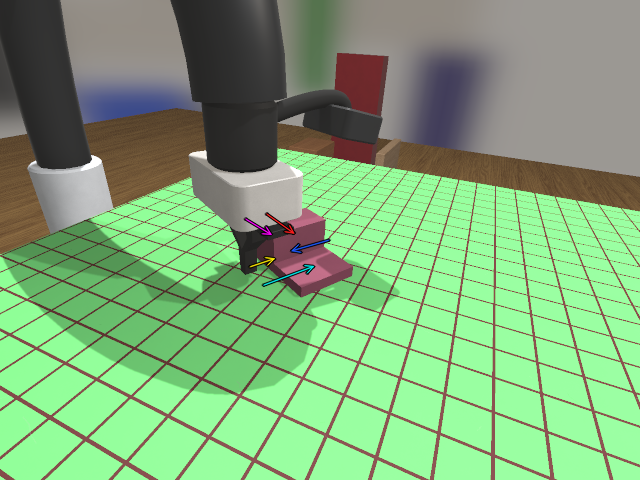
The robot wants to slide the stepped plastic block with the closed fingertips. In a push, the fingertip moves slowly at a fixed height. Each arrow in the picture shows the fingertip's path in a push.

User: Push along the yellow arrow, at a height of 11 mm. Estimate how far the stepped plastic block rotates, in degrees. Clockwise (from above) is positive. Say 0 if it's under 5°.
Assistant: 0
